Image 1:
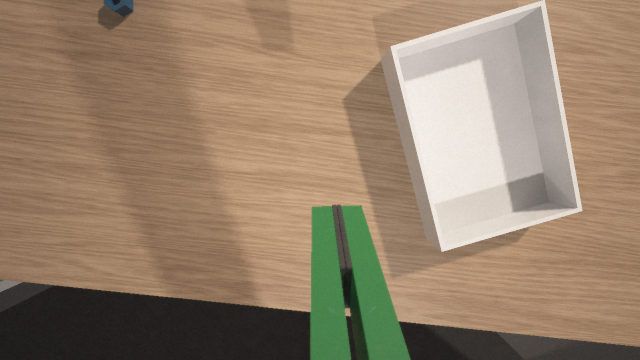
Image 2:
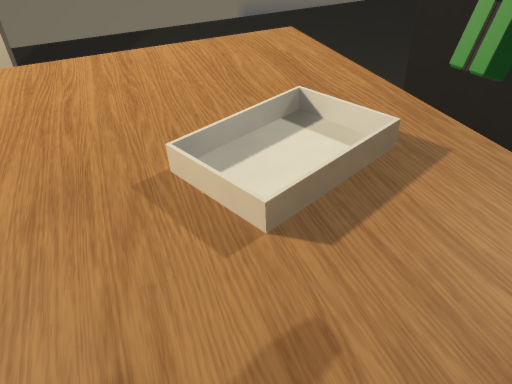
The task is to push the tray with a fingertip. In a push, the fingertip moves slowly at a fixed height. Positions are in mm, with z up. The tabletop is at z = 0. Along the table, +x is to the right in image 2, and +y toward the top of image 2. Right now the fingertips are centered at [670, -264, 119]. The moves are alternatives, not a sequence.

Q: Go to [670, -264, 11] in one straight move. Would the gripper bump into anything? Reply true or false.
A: false

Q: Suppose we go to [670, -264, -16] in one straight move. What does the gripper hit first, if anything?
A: The table

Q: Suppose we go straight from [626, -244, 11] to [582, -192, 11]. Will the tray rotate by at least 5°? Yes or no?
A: No

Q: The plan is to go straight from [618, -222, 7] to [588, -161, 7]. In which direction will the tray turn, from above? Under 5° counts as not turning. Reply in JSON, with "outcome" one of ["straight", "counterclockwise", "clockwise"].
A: {"outcome": "counterclockwise"}

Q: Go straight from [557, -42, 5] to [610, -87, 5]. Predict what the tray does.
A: It slides, and turns clockwise by about 25° (seen from above).

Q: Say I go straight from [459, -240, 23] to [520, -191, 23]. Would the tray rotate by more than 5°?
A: No

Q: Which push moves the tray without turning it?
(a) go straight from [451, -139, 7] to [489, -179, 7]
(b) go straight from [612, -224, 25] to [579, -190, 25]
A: (b)

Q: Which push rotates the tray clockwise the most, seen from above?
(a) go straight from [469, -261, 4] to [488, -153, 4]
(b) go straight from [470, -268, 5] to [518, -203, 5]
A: (a)

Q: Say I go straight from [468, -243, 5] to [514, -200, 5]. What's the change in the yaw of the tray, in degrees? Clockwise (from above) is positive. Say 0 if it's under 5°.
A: 0

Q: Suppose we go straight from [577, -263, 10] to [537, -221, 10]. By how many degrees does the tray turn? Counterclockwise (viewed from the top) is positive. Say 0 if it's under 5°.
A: -19
